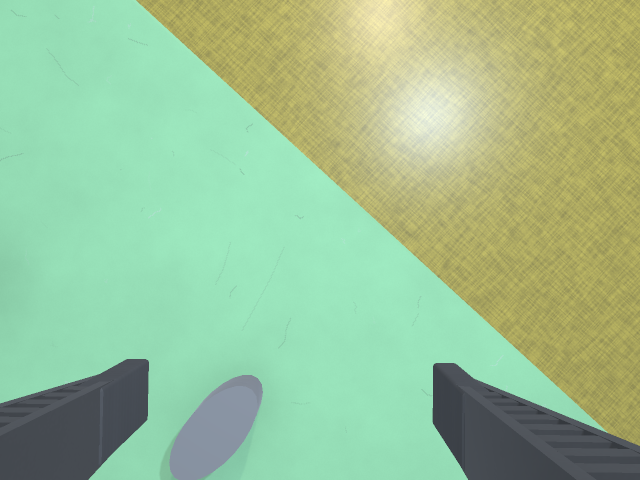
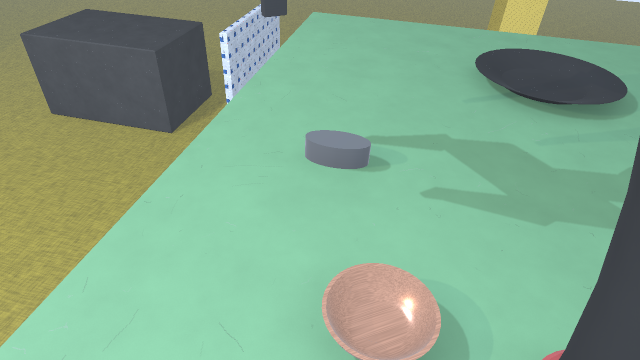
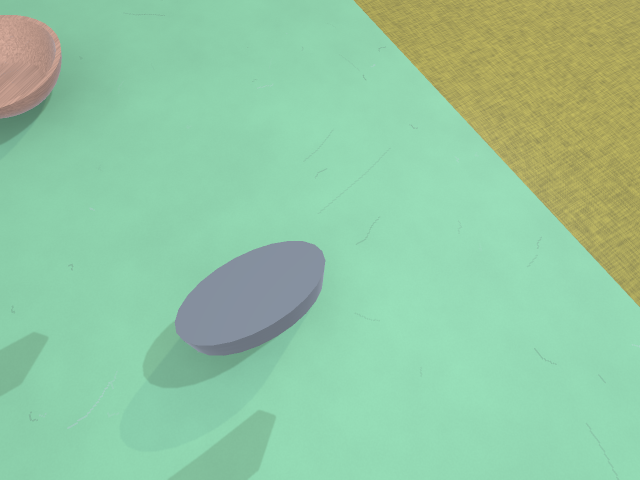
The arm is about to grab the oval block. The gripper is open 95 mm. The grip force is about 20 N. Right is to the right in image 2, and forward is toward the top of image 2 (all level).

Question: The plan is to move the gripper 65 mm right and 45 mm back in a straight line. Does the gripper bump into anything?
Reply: No.
